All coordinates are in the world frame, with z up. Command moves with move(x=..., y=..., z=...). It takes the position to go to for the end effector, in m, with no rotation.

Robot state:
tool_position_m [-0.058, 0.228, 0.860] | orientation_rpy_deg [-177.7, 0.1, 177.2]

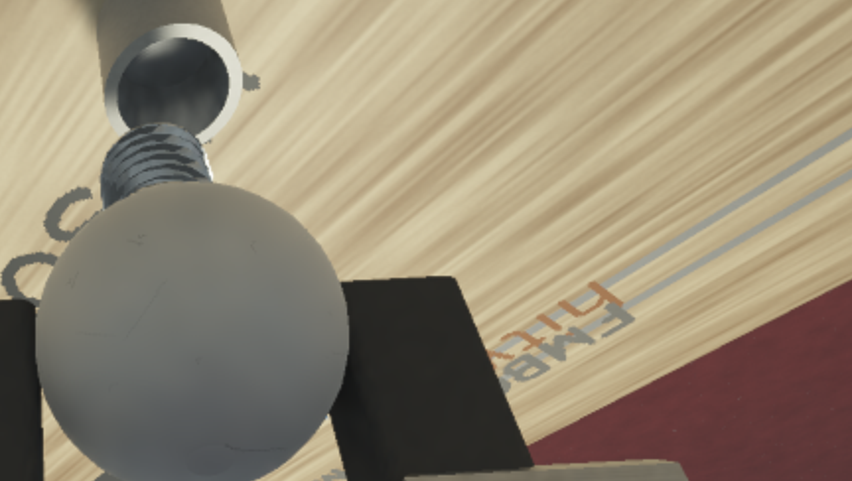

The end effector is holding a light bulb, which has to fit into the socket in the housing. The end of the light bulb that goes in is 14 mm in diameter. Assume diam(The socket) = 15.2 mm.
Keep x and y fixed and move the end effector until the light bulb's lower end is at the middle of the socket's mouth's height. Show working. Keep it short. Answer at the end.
Now at [-0.058, 0.228, 0.860]
Move by [0.000, 0.000, -0.013]
x: -0.058 + 0.000 = -0.058
y: 0.228 + 0.000 = 0.228
z: 0.860 - 0.013 = 0.847
Final answer: move(x=-0.058, y=0.228, z=0.847)
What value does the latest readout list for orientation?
[-177.7, 0.1, 177.2]
